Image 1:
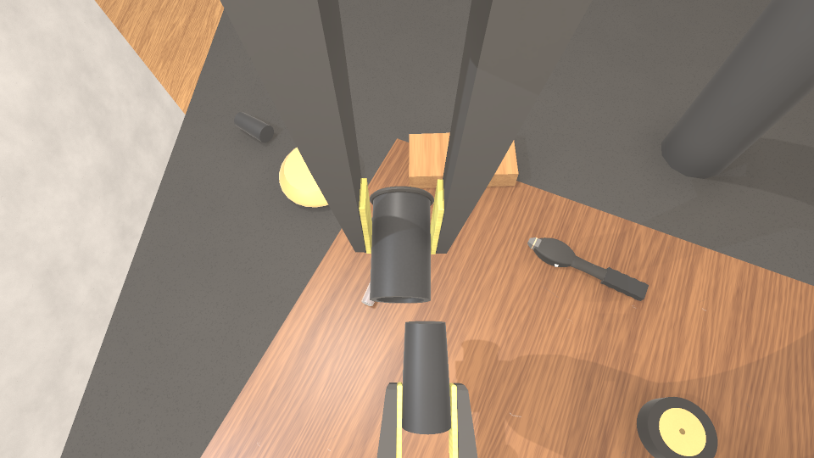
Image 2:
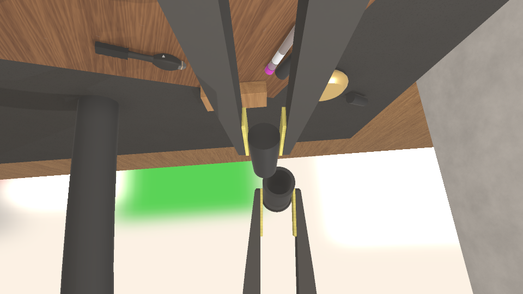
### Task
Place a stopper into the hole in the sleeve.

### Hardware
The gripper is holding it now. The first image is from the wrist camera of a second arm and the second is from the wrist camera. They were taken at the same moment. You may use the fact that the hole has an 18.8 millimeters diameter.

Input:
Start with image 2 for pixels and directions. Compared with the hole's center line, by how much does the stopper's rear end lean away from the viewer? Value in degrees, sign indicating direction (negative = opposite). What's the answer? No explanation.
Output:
7.4
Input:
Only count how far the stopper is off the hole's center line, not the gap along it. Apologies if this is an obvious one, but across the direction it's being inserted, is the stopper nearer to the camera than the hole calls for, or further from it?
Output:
further
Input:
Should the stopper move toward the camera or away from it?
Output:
toward
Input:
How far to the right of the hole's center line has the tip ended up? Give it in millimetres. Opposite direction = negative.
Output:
-10.8
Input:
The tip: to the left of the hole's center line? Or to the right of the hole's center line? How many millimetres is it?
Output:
10.8 mm left
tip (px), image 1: (425, 322)
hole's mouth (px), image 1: (400, 300)
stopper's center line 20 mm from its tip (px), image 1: (425, 374)
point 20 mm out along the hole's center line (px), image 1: (399, 353)
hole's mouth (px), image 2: (278, 181)
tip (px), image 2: (264, 168)
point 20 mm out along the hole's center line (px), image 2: (280, 172)
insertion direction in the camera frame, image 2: [0.01, 0.43, 0.90]
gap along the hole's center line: 7.9 mm
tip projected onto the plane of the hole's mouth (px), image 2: (264, 171)
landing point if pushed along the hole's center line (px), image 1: (425, 302)
